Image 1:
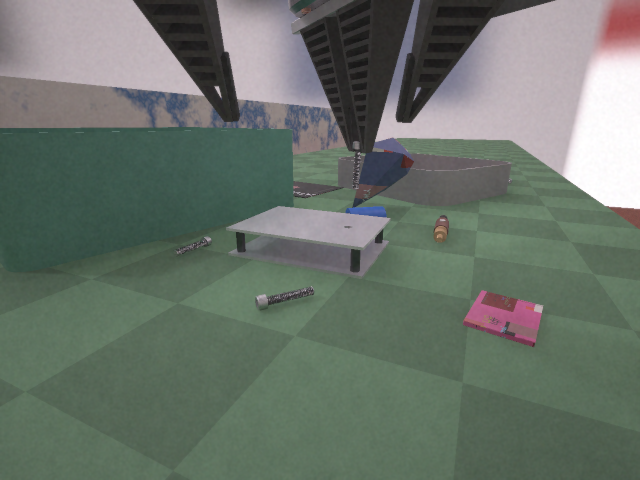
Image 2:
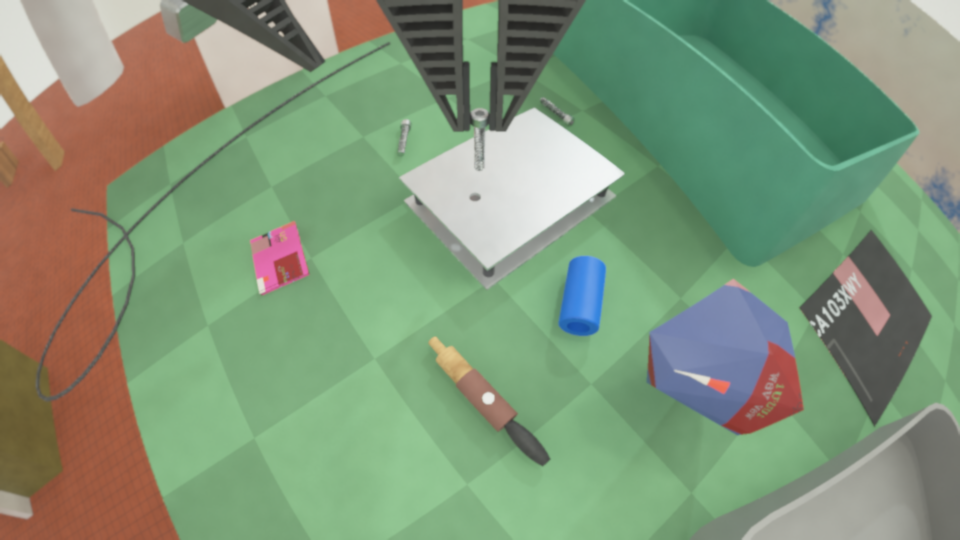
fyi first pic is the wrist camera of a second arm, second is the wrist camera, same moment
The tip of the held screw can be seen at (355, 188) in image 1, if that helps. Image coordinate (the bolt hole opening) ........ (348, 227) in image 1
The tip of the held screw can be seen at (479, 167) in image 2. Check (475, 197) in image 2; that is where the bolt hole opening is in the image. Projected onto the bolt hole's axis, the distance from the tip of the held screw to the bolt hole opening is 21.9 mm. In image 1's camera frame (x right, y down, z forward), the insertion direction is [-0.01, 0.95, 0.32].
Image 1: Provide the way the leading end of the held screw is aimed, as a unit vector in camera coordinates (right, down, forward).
[-0.04, 0.95, 0.30]
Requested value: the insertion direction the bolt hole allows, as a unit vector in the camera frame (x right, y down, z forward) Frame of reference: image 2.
[-0.01, 0.53, 0.85]
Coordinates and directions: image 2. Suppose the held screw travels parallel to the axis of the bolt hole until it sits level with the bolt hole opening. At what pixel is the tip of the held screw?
(479, 206)
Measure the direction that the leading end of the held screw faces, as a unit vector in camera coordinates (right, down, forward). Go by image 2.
[-0.01, 0.50, 0.87]
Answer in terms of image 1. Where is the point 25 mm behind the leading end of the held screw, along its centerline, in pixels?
(358, 142)
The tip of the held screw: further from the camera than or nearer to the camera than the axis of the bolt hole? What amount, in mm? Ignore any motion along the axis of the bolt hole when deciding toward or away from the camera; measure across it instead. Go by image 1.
further, 4.2 mm
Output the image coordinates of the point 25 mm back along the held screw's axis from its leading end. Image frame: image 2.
(479, 114)
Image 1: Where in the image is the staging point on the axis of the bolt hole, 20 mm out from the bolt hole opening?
(349, 192)
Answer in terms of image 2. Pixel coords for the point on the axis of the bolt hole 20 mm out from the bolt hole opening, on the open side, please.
(474, 162)
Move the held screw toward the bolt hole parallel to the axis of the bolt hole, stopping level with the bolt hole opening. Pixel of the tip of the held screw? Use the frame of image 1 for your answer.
(354, 225)
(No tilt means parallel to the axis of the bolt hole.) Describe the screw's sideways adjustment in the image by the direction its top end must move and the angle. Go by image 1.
Left, 2°
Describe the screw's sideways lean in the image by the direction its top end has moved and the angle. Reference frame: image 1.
Right, 2°
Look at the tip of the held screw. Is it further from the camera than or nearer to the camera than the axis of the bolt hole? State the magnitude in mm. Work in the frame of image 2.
nearer, 5.1 mm
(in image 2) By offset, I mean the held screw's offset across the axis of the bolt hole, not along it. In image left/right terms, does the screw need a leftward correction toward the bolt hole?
Yes
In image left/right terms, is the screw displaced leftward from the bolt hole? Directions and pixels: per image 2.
No
